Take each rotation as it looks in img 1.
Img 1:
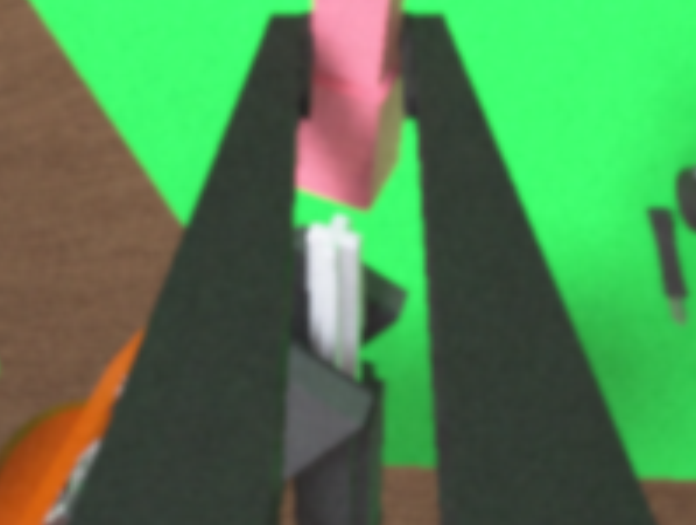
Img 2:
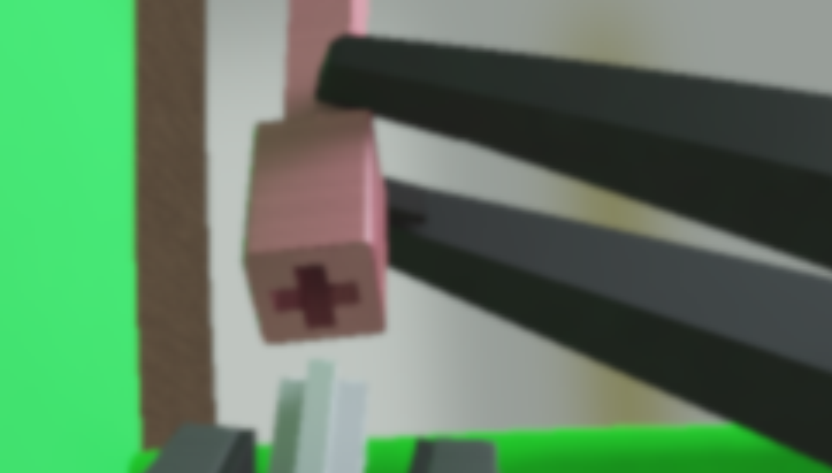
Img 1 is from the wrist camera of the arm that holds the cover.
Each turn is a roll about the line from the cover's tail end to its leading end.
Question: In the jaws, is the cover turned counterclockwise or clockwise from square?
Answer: Clockwise
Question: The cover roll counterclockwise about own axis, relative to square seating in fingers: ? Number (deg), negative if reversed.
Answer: -24.0
